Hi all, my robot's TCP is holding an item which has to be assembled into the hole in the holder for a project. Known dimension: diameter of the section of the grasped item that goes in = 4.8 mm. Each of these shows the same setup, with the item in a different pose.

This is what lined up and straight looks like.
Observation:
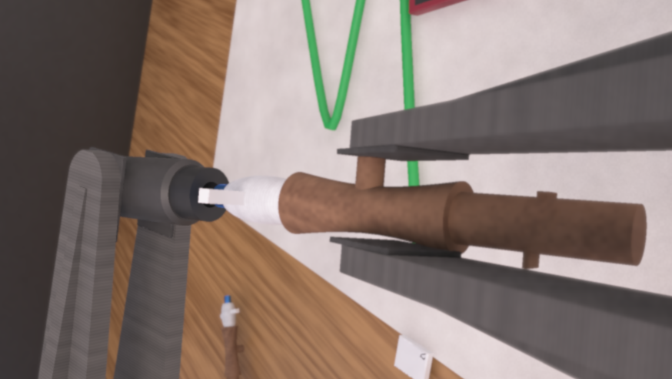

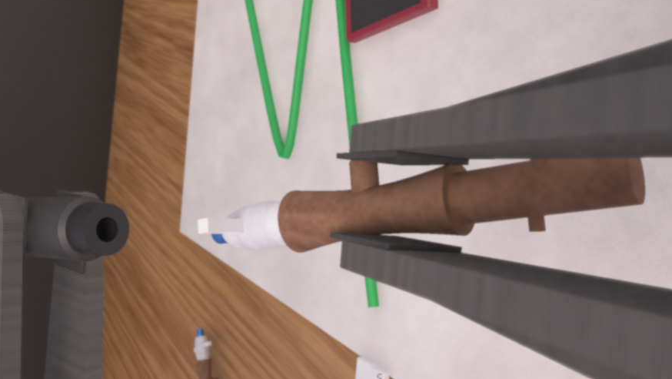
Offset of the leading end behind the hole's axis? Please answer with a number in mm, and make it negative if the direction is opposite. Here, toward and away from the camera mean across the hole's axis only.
9.6

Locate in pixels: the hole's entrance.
[107, 229]

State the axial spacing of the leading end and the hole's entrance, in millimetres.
25.1

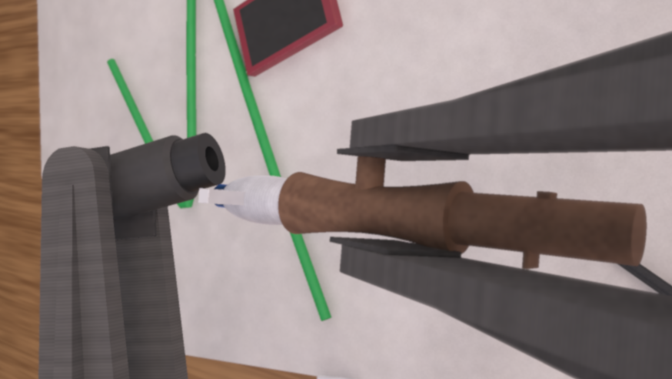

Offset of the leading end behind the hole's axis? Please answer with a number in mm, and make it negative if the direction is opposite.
-3.5

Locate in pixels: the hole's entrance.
[212, 158]

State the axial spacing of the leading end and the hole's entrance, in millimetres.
1.1

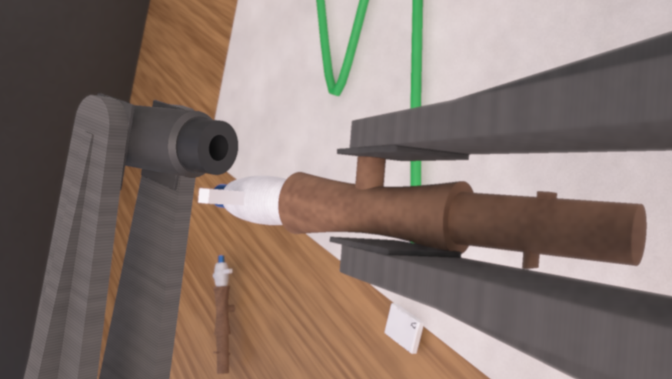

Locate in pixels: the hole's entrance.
[218, 147]

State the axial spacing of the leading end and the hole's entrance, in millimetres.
2.1
